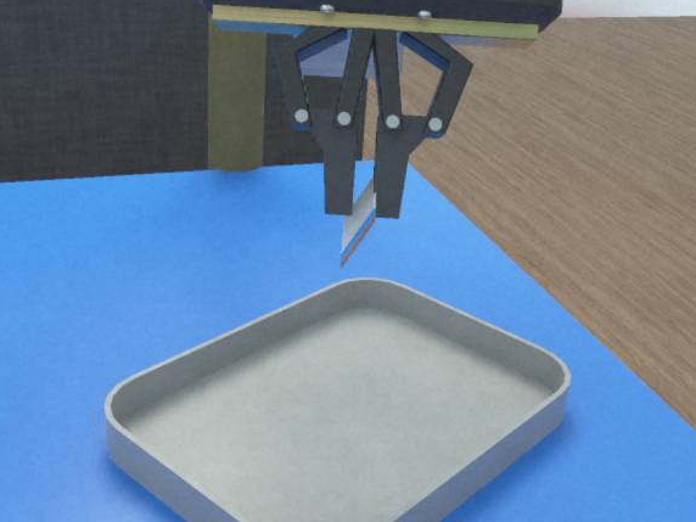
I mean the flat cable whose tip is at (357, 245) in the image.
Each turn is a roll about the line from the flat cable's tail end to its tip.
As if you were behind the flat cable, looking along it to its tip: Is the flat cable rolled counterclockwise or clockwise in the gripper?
Counterclockwise

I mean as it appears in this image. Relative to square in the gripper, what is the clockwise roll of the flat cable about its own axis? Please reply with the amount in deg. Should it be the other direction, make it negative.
28

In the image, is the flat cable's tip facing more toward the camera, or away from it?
Toward
